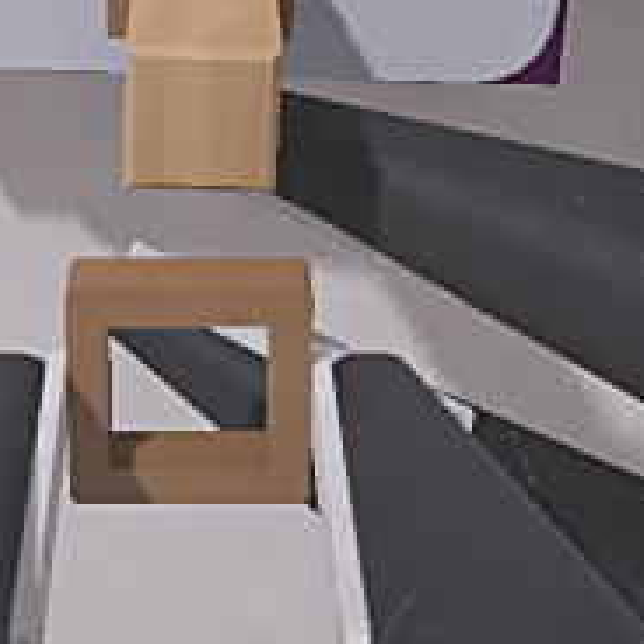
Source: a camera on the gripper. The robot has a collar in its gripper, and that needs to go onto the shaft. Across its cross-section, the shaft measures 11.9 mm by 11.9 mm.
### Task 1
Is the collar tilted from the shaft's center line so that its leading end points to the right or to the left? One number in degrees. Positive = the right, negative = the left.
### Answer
0

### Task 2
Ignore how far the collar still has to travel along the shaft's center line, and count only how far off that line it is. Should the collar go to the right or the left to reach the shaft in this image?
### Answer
The right

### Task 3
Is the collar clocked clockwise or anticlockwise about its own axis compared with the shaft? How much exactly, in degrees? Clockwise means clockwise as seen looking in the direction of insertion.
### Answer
2° anticlockwise

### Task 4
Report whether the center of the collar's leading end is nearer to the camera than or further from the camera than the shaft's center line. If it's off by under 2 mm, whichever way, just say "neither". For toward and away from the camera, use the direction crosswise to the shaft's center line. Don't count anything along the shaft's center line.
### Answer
Further
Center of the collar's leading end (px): [189, 362]
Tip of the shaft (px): [201, 122]
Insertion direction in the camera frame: [0.01, -0.38, 0.92]
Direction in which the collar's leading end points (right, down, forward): [0.00, -0.36, 0.93]
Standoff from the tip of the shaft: 3.6 mm
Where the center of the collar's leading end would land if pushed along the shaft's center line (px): [189, 340]
